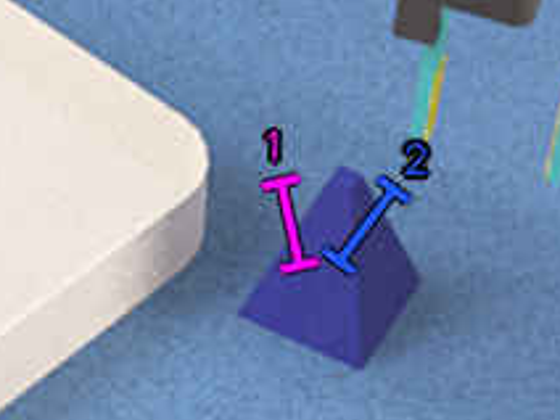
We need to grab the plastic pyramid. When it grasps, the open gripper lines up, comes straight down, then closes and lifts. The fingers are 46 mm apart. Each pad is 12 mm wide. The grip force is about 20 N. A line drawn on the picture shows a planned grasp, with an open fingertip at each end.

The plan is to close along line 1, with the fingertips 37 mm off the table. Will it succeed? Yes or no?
No
